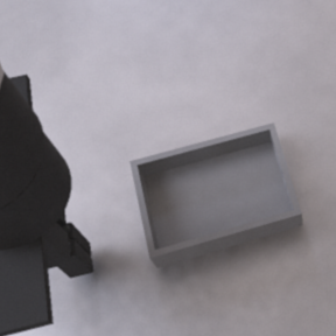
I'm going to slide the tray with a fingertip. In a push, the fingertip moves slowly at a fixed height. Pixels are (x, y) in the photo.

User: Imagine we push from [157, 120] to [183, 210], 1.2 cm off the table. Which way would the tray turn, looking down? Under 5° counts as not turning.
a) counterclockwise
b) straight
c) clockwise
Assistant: a
